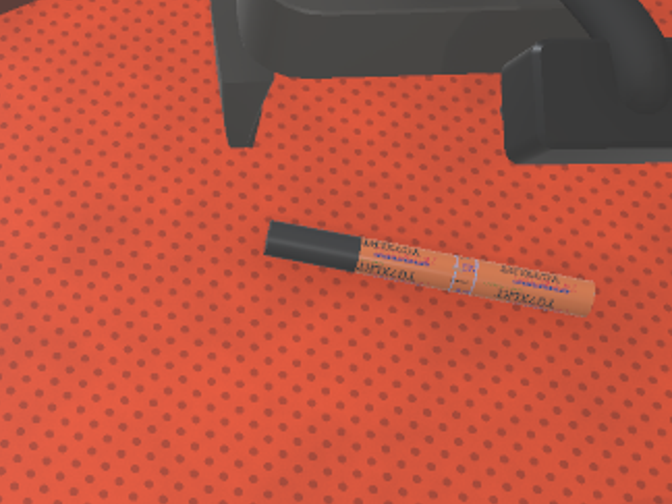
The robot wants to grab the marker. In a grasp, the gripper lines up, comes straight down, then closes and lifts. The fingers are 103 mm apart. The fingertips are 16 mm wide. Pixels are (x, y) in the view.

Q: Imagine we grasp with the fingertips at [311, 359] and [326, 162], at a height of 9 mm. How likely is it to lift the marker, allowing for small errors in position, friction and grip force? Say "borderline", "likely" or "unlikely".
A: borderline
